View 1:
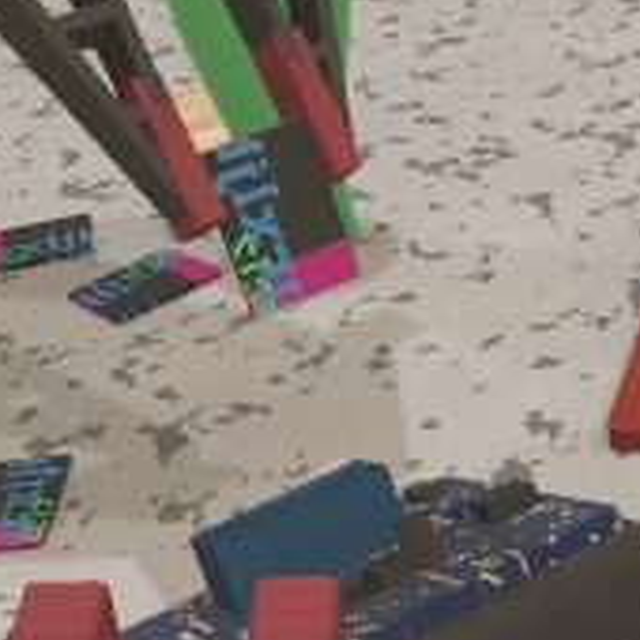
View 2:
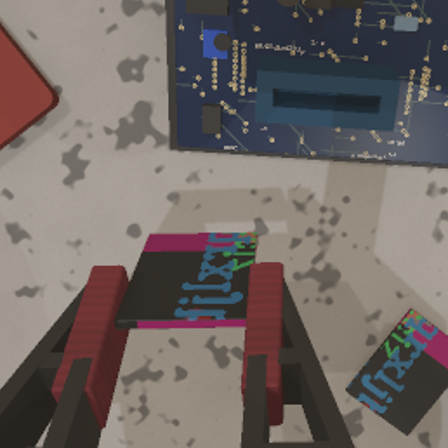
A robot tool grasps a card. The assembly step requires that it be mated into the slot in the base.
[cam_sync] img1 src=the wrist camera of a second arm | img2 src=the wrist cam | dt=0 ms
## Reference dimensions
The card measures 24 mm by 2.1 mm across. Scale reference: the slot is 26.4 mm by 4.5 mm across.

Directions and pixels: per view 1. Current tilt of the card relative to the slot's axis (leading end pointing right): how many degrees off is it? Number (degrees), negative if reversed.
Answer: 0
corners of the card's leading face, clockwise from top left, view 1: (253, 320), (356, 276), (361, 275), (258, 319)
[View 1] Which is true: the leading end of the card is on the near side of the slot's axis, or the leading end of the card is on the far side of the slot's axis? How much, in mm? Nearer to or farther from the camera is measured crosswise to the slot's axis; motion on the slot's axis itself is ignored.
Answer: far side, 31.6 mm
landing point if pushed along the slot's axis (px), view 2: (218, 182)
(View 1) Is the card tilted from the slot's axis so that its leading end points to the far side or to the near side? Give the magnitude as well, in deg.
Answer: 0°
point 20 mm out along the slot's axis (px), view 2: (330, 130)
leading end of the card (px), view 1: (308, 297)
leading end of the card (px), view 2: (203, 236)
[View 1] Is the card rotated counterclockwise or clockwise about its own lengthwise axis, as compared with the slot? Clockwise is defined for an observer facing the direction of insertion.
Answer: counterclockwise
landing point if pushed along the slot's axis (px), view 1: (358, 434)
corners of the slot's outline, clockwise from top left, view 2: (273, 89), (381, 96), (378, 114), (272, 106)
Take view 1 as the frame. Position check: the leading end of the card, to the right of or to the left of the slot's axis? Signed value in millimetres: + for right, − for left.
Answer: 16.6
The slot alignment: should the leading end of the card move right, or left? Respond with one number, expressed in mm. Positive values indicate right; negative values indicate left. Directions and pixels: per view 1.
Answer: -16.6
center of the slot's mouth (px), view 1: (288, 501)
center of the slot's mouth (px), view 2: (326, 101)
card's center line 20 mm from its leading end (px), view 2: (190, 287)
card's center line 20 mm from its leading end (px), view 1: (271, 197)
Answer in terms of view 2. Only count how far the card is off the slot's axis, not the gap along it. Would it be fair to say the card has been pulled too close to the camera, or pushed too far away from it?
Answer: pushed
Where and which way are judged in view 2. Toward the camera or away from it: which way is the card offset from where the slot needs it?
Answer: Away
